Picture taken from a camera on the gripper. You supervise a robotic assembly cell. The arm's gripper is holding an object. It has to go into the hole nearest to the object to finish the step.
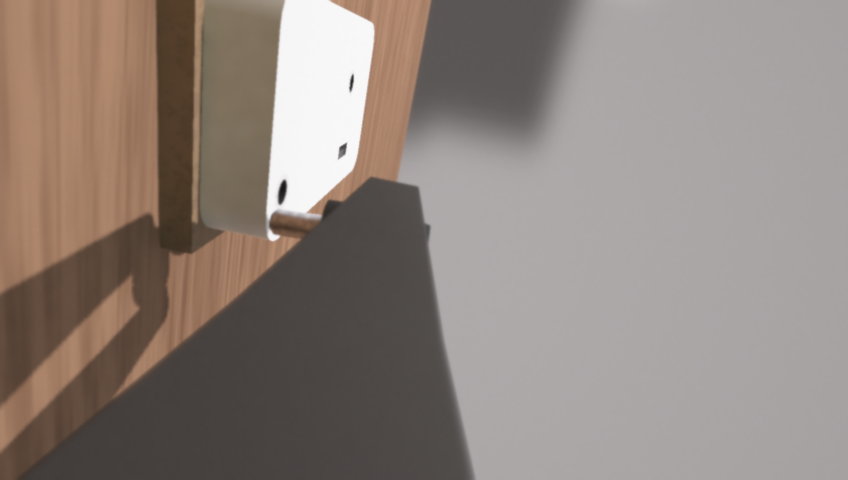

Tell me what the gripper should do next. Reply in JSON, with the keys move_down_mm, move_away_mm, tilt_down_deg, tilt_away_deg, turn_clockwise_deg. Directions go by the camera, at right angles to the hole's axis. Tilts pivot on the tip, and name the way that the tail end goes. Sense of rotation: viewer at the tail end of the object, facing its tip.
{"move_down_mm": -6.6, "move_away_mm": 11.0, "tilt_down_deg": 3, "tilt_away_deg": -1, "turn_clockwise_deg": 0}
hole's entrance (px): [282, 192]
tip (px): [272, 221]
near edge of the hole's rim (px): [277, 190]
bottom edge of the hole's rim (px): [279, 205]
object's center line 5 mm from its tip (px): [296, 224]
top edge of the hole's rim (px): [284, 179]
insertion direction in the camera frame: [-0.98, -0.21, 0.00]
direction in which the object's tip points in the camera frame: [-0.99, -0.15, -0.02]
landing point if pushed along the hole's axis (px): [259, 218]
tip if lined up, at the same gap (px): [294, 194]
